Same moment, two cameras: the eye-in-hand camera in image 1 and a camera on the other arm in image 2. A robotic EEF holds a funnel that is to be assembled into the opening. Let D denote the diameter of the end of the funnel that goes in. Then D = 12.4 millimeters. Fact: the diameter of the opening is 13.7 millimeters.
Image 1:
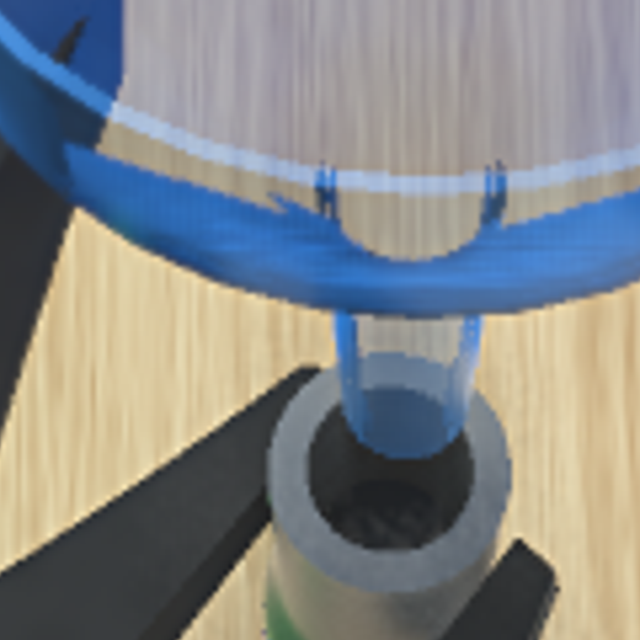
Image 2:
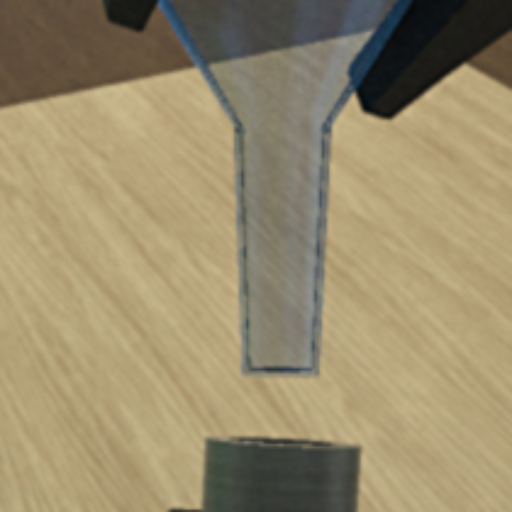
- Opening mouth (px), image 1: [390, 467]
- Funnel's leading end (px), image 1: [406, 398]
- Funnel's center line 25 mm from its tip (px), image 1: [409, 235]
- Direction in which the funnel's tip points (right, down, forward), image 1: [0.00, 0.66, 0.75]
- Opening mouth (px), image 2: [283, 441]
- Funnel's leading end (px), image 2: [280, 375]
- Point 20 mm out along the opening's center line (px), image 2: [292, 280]
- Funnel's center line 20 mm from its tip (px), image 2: [281, 217]
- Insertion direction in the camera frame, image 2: [-0.05, 1.00, 0.08]
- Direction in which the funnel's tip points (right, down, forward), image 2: [-0.01, 1.00, 0.05]
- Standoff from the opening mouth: 8 mm
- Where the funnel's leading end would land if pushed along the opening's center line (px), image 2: [276, 440]
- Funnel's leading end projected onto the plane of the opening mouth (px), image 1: [402, 437]
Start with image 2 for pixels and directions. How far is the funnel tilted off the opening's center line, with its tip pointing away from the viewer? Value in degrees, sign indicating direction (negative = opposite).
-1
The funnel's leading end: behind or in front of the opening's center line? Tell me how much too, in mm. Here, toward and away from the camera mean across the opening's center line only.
3 mm behind
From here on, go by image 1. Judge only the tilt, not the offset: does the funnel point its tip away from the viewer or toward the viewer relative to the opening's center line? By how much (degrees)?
3° toward
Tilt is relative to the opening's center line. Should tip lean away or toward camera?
away
